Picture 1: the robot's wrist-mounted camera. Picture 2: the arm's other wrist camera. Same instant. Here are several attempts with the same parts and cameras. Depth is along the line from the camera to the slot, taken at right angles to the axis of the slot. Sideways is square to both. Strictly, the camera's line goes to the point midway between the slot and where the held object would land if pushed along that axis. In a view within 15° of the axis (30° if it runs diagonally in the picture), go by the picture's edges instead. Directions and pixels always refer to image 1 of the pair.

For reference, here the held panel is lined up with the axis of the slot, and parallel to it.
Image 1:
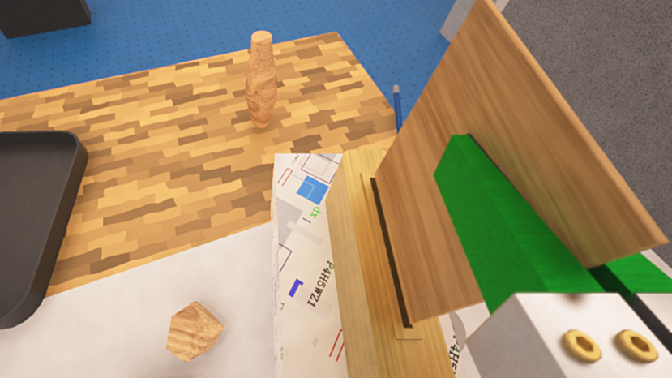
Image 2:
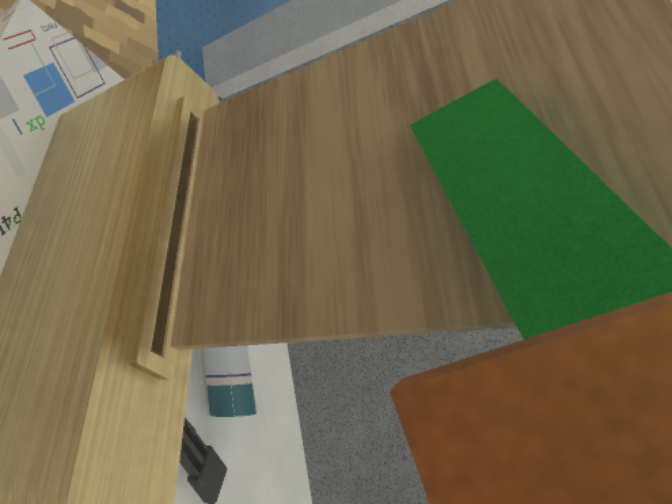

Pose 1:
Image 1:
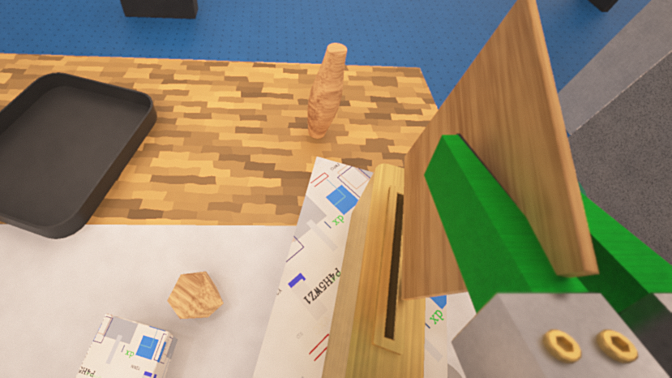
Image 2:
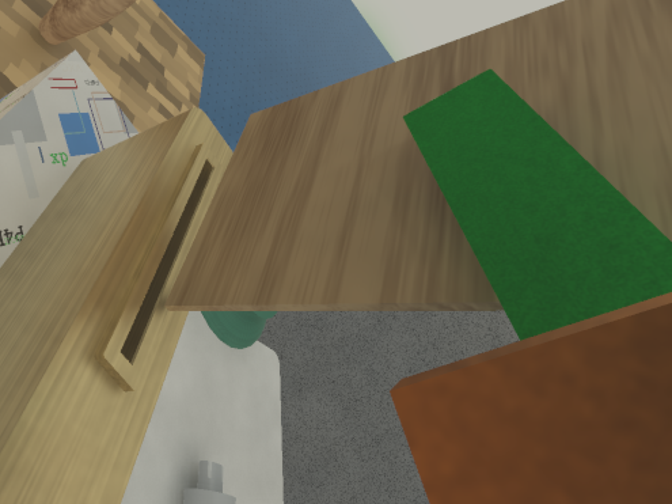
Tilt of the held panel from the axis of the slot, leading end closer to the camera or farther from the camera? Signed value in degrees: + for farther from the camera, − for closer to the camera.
11
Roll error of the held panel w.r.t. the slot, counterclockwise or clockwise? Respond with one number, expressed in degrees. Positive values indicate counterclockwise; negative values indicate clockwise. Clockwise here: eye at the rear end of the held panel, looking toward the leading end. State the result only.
6
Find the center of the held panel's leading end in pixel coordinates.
(405, 221)
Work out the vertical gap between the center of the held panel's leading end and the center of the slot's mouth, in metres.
0.0076 m

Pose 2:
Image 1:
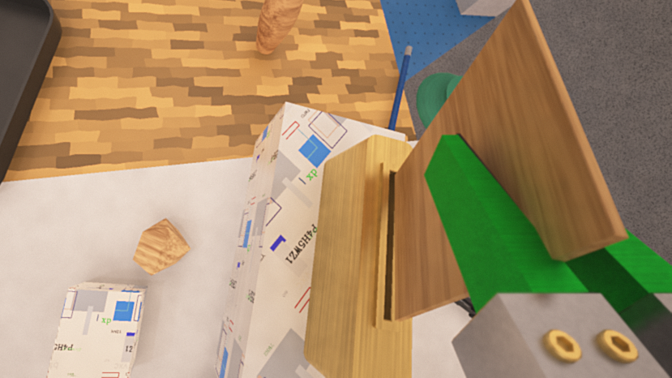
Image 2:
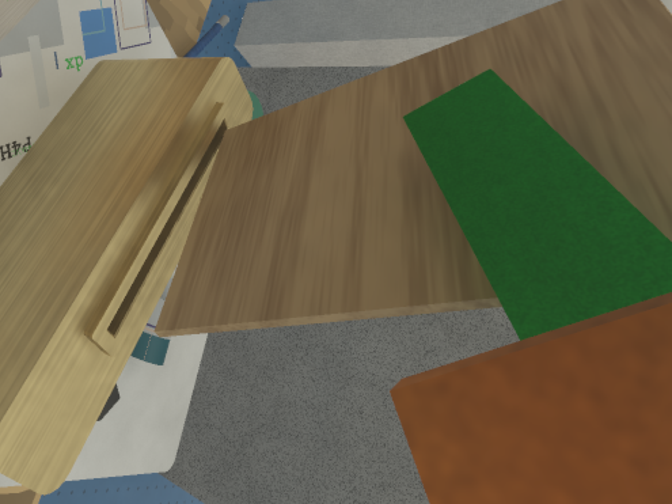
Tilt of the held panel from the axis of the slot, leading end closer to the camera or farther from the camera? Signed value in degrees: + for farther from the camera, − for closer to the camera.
13
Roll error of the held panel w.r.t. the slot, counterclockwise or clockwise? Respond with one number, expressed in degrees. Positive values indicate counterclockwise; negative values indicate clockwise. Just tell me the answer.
-6
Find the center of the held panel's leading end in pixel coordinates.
(396, 239)
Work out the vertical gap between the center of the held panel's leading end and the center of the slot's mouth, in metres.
0.0085 m
